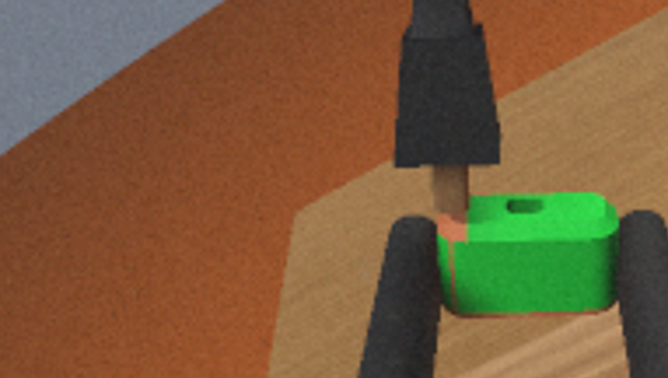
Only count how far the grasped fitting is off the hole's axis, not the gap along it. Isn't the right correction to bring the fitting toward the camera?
No
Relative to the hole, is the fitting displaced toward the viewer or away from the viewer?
Toward the viewer
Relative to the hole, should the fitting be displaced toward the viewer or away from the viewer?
Away from the viewer
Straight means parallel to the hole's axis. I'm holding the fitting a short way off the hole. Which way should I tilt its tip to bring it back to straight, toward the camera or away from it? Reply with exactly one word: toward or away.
away
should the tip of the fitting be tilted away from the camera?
yes
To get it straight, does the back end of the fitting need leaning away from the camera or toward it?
Toward the camera
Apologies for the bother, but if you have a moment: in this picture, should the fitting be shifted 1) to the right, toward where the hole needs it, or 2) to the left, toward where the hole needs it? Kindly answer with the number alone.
1
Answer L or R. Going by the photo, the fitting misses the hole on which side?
L
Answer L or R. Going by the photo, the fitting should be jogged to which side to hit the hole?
R
